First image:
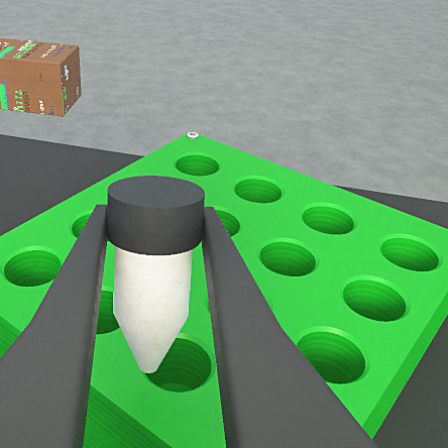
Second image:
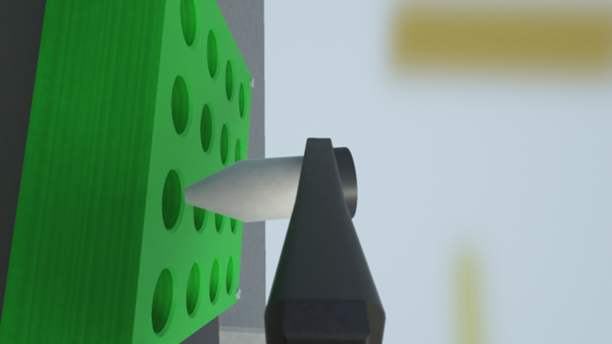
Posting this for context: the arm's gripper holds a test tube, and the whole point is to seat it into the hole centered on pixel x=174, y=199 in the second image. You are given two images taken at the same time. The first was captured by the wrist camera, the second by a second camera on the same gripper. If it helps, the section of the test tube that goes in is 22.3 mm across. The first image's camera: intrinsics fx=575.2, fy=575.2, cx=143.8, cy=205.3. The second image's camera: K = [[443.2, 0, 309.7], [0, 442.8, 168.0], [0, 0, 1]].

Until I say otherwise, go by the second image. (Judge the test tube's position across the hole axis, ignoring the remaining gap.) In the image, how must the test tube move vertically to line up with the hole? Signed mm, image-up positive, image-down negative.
-1.8 mm
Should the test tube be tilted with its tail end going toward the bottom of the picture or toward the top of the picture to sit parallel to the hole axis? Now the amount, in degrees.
7° down
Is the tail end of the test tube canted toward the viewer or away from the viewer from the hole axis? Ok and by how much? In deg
12° away
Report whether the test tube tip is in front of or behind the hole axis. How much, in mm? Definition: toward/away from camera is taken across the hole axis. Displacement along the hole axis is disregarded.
14.1 mm in front
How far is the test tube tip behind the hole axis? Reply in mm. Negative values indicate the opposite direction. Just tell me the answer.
-14.1
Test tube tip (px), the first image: (148, 367)
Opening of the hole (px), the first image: (177, 360)
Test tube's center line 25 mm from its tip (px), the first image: (151, 296)
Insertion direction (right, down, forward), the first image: [-0.01, 0.83, 0.56]
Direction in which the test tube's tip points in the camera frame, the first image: [-0.03, 0.94, 0.35]
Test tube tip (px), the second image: (185, 195)
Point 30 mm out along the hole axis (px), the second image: (252, 202)
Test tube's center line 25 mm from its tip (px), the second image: (257, 189)
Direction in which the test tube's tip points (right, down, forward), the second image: [-0.98, 0.07, -0.16]
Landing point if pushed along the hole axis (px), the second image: (160, 194)
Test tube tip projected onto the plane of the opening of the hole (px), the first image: (147, 385)
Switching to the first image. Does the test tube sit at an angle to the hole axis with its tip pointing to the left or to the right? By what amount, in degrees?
0°
